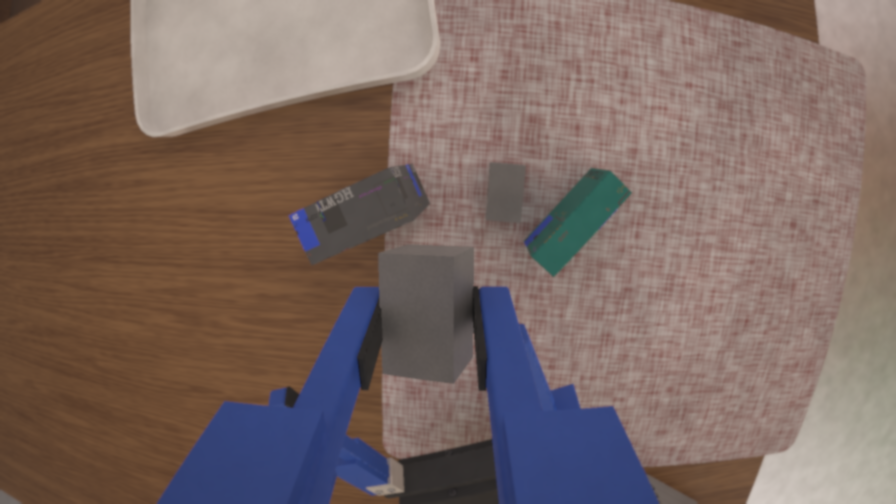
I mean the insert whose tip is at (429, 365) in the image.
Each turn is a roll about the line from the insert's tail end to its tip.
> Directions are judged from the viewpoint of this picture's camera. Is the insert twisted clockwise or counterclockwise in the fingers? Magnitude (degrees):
16 degrees clockwise
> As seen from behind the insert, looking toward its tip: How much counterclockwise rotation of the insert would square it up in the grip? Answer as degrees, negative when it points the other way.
16
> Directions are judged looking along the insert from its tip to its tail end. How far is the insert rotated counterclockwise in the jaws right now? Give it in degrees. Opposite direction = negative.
16
